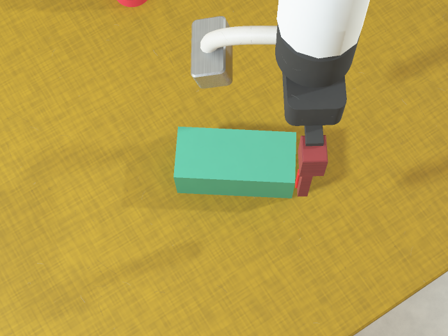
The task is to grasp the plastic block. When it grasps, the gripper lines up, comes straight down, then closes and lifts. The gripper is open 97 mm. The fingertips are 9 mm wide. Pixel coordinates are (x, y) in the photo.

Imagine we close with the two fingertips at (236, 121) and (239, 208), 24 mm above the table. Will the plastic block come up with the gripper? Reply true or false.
true
